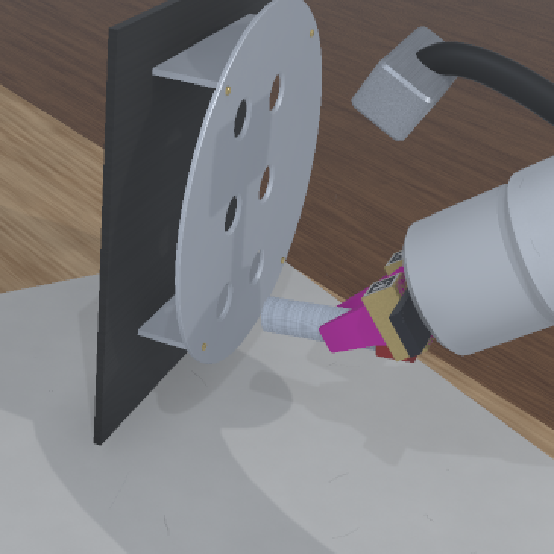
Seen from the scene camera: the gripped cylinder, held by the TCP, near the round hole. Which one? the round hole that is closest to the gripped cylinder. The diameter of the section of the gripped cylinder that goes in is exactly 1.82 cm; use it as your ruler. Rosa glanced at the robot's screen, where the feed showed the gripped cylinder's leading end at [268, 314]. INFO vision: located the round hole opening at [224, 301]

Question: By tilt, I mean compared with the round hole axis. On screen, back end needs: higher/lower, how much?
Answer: Lower, 6°
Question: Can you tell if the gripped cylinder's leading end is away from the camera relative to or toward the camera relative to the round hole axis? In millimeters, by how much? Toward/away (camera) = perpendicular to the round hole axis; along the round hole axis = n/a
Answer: Unclear from this view: probably between 3 mm toward and 8 mm away. A closer look or another angle would help.
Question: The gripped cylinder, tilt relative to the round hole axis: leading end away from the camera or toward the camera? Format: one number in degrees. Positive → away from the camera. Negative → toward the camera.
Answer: 9
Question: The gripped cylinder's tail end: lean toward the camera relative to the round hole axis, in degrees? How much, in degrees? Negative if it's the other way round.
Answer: 9
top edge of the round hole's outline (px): [229, 284]
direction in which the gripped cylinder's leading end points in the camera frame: [-0.88, -0.16, 0.46]
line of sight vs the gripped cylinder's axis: 66°
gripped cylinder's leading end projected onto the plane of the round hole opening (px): [227, 302]
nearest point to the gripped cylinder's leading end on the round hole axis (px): [265, 313]
